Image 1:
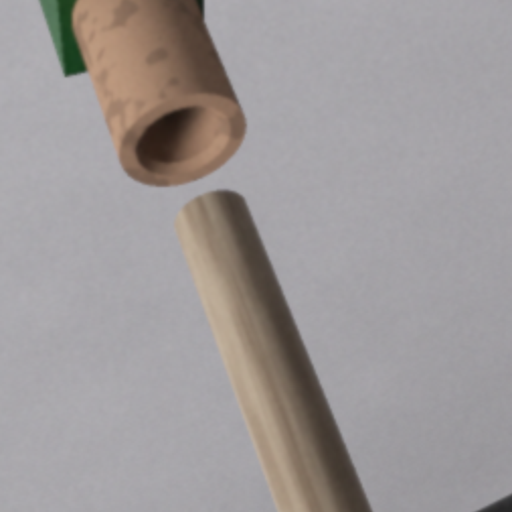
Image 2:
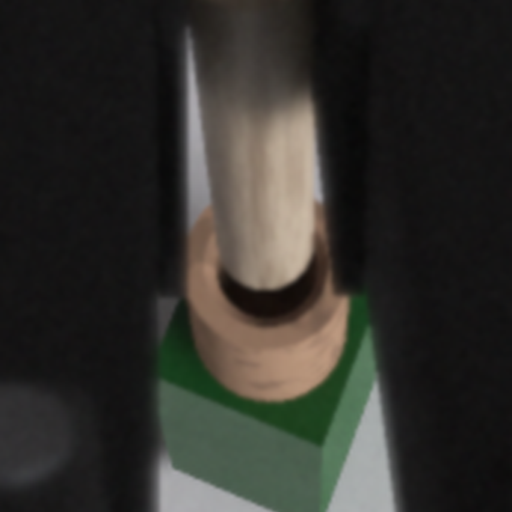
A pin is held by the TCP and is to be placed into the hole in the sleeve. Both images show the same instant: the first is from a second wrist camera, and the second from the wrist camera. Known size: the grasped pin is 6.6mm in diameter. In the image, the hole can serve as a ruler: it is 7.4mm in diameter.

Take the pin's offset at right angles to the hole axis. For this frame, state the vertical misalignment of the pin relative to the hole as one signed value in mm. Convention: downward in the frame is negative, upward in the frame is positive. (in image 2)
-1 mm
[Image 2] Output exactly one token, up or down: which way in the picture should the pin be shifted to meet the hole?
up
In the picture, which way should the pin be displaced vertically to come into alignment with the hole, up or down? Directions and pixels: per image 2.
Up
